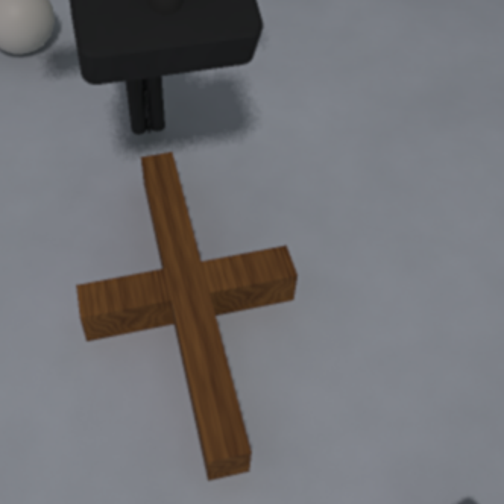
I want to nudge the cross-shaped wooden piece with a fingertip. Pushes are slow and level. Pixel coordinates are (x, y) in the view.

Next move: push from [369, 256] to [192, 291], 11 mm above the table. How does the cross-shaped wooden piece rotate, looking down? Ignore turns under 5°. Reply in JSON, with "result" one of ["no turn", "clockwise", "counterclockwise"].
{"result": "no turn"}
